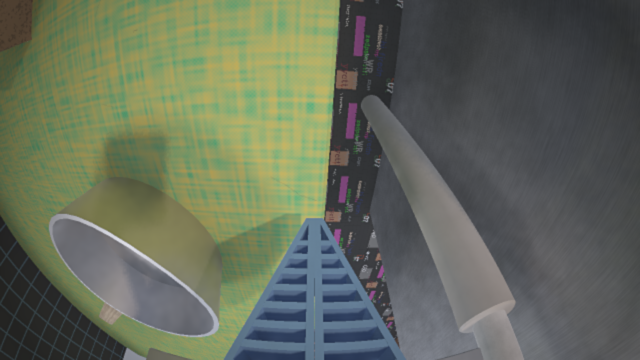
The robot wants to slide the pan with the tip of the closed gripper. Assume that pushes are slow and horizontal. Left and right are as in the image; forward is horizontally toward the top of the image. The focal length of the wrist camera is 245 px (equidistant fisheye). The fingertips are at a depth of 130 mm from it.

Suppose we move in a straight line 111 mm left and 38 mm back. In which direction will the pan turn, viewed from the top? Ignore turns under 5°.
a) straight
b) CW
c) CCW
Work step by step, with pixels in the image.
The push goes from (314, 226) to (165, 257).
In the image, it goes mostly left.
The center of mass is at (139, 262).
The push's line passes through the center of mass.
Pushing left, through the center of mass, slides it with almost no turn.
Answer: a

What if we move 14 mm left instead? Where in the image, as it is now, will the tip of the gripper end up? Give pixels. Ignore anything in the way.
(289, 226)
